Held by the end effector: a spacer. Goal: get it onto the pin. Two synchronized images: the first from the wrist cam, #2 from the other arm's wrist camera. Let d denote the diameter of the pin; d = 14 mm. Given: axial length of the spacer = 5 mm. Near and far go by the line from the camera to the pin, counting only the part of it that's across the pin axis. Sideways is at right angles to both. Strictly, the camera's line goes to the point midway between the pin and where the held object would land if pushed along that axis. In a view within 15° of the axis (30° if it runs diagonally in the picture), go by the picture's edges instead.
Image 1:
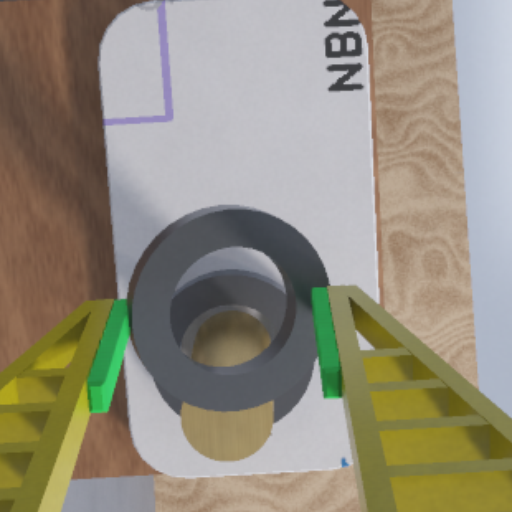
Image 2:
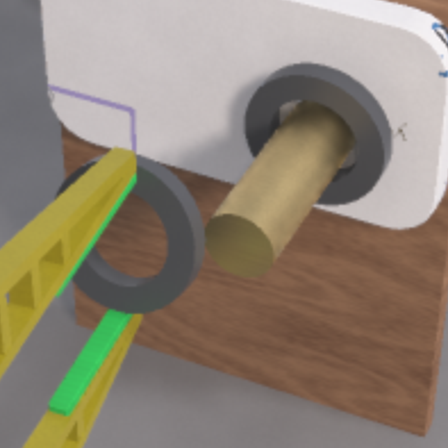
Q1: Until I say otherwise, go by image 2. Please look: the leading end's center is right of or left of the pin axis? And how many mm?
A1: Left, 17.0 mm
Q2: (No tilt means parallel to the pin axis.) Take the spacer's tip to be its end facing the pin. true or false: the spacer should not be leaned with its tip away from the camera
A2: true
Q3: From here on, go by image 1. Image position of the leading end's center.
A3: [225, 304]
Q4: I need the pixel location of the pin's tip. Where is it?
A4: [227, 417]
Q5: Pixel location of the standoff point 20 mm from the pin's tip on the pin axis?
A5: [223, 465]
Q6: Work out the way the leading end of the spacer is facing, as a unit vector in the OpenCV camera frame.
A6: [-0.29, -0.18, 0.94]
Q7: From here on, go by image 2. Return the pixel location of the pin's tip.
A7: [238, 246]
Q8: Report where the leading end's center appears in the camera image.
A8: [133, 229]
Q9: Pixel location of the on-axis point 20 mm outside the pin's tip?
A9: [190, 313]
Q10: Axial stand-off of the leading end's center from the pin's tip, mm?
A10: 5.1 mm
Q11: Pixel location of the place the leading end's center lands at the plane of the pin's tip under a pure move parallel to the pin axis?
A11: [145, 213]
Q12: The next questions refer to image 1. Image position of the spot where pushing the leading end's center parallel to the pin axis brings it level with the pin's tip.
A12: [226, 296]
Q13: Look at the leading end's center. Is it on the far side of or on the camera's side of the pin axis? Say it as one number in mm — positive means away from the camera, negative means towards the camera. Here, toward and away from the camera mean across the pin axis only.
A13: -18.7
